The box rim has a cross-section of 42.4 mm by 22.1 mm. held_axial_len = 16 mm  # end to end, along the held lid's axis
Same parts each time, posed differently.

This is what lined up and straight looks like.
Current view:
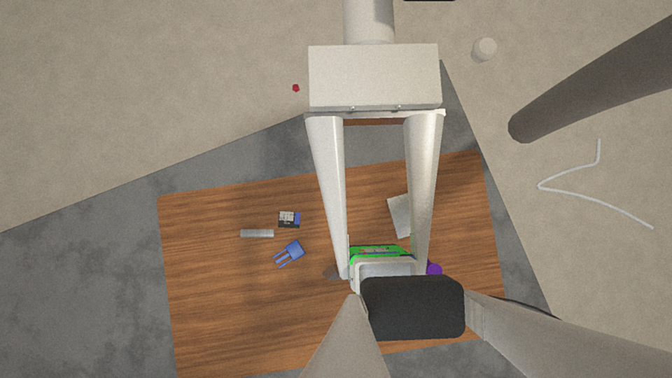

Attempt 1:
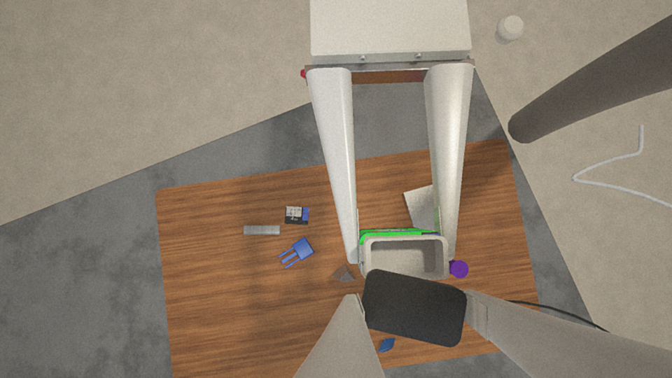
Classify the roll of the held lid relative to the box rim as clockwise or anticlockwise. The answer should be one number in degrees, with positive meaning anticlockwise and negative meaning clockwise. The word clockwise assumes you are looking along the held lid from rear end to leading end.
-14

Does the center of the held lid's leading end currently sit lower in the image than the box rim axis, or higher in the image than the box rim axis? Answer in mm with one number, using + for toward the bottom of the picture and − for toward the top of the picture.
+21

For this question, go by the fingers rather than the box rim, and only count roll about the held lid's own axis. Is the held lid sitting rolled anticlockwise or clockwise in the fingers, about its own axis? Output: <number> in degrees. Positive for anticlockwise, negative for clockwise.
-14

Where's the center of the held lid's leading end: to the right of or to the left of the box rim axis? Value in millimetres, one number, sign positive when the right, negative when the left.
0

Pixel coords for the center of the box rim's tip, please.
(407, 259)

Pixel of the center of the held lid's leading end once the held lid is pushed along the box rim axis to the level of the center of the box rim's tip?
(407, 300)

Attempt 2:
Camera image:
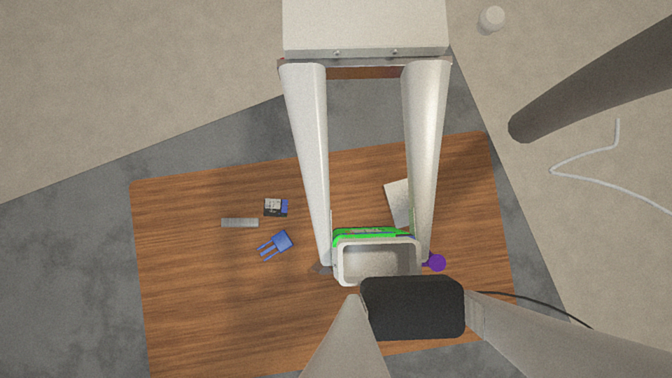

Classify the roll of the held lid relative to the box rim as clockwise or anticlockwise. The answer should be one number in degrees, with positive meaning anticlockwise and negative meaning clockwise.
0

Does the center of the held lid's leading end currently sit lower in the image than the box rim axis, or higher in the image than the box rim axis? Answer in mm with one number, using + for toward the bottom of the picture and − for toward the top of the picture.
+19

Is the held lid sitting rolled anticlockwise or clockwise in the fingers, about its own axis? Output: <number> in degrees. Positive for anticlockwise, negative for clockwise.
0

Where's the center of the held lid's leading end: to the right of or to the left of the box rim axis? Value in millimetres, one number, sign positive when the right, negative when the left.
+13

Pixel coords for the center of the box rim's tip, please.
(379, 263)

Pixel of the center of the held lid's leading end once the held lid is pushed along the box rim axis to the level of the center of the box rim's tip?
(405, 300)

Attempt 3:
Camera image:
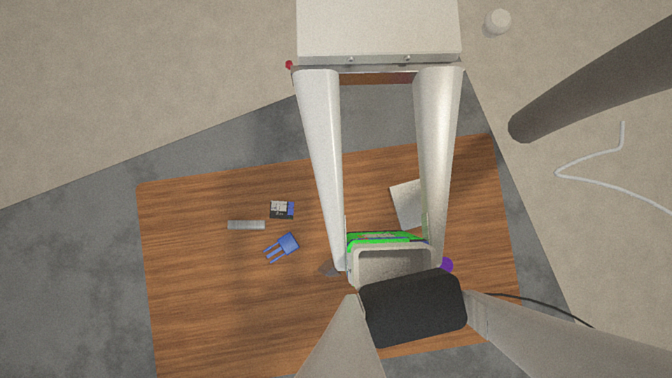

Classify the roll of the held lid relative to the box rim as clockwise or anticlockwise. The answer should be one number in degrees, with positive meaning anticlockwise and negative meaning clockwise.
+11

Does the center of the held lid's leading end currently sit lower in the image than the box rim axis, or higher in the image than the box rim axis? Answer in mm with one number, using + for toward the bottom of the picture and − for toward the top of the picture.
+16

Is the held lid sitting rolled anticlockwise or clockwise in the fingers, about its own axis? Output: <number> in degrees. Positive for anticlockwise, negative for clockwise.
+11

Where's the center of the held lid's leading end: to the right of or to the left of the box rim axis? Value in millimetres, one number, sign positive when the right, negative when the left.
+5

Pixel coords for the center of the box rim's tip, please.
(395, 268)

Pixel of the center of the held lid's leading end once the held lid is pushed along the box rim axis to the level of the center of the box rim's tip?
(405, 299)

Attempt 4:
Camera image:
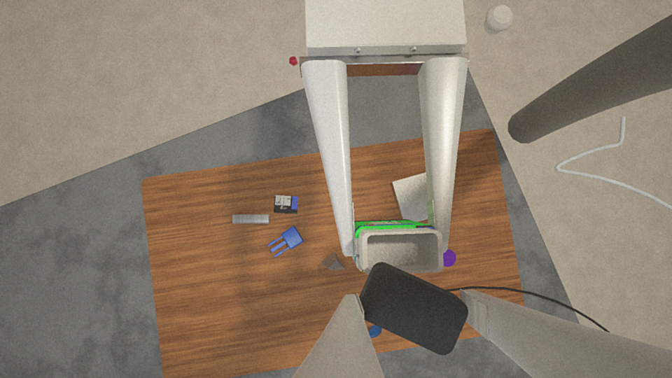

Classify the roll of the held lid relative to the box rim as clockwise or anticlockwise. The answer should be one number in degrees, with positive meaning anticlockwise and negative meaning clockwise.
-26

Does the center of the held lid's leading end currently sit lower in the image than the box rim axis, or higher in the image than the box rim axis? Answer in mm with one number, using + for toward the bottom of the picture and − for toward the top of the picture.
+23

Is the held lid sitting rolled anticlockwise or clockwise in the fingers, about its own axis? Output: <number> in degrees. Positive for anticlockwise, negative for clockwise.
-26

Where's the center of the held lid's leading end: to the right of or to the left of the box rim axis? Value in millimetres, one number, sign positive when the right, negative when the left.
+1

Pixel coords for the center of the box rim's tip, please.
(402, 252)

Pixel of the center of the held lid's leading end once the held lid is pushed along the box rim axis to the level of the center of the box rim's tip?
(404, 297)

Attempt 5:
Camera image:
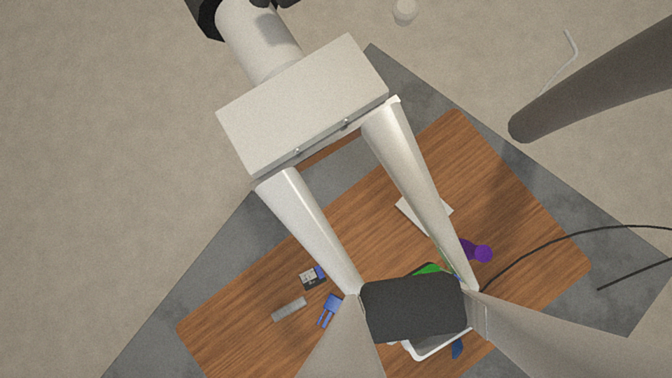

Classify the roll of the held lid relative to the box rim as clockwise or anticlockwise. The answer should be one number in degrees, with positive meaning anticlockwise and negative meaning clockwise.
-22

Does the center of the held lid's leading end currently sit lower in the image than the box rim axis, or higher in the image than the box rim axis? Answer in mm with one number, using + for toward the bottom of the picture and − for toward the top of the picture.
-10

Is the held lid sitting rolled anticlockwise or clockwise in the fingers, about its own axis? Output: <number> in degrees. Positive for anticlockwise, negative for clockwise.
+7

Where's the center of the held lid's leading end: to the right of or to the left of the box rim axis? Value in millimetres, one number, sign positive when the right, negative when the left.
-16

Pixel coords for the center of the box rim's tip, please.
(440, 321)

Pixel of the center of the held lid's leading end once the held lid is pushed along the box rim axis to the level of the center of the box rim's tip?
(408, 301)

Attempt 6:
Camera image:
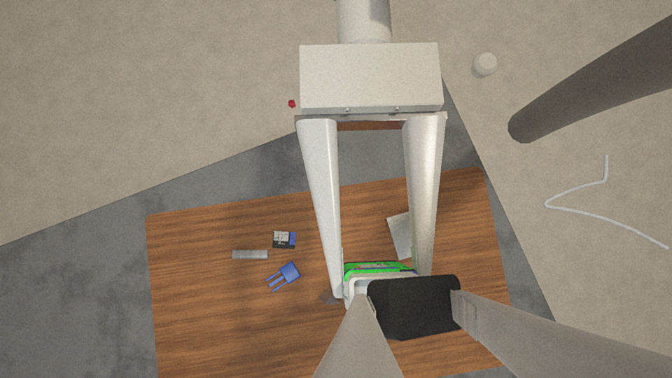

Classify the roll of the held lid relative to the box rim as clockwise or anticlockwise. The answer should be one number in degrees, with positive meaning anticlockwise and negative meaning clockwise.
0

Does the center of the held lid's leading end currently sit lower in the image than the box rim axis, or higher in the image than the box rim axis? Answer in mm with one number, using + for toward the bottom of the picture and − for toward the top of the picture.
-1

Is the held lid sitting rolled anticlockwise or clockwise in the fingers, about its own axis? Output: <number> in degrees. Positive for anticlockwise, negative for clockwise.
+2

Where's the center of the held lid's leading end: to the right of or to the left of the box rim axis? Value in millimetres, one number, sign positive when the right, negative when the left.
+5

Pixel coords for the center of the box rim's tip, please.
(386, 295)

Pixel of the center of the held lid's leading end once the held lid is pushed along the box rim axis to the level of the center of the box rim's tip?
(394, 294)
